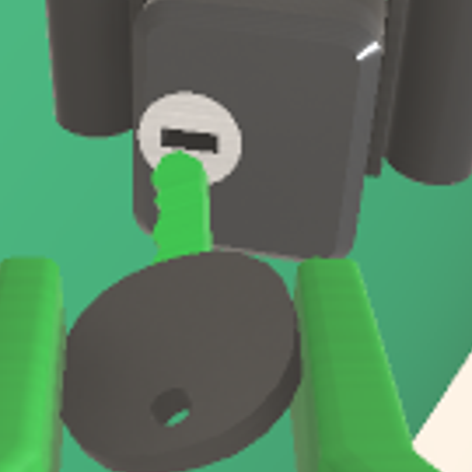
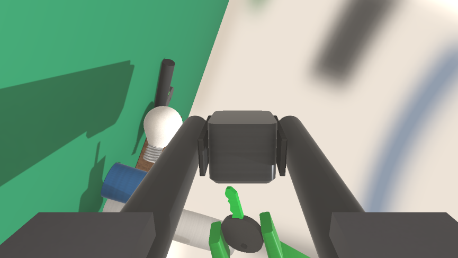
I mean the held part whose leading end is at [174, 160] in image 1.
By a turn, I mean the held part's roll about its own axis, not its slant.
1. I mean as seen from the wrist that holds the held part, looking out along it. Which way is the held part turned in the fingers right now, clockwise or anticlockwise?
anticlockwise

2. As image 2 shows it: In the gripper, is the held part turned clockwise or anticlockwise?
clockwise

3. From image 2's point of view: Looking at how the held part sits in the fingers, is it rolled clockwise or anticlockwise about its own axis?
clockwise

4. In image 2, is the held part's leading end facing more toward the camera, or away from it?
toward

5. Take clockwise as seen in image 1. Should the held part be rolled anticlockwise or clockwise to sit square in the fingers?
clockwise
